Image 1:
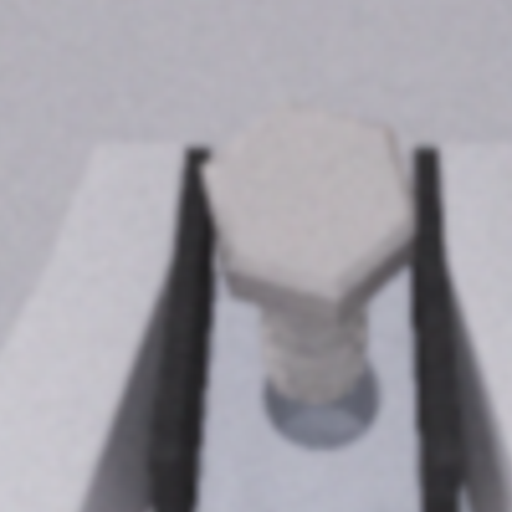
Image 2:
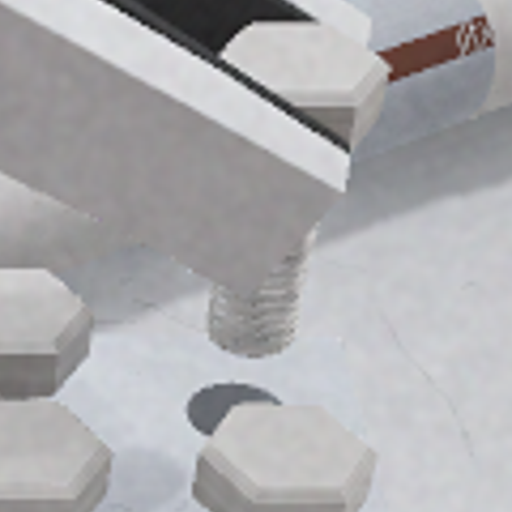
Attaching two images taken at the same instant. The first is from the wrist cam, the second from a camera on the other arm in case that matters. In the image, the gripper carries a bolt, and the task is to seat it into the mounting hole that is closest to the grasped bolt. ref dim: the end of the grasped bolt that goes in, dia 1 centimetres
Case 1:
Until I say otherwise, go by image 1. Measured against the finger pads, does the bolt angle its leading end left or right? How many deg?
0°
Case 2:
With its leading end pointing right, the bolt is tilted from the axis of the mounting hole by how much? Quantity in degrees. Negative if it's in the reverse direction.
0
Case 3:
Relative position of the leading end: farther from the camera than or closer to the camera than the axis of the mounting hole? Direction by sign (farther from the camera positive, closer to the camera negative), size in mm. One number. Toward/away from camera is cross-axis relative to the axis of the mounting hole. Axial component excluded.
0
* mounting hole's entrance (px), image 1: (322, 393)
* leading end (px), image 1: (314, 354)
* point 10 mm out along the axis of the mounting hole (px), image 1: (321, 353)
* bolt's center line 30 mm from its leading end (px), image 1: (311, 209)
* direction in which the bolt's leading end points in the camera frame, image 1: [0.00, 0.54, 0.84]
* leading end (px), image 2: (249, 333)
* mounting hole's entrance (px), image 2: (237, 413)
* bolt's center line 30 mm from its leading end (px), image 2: (294, 87)
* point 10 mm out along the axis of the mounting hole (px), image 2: (251, 341)
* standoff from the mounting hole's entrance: 11 mm
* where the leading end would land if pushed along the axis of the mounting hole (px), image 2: (234, 409)
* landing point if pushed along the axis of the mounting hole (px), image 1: (315, 397)
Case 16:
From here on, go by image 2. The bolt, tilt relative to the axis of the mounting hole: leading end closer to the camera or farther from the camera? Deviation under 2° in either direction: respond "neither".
neither
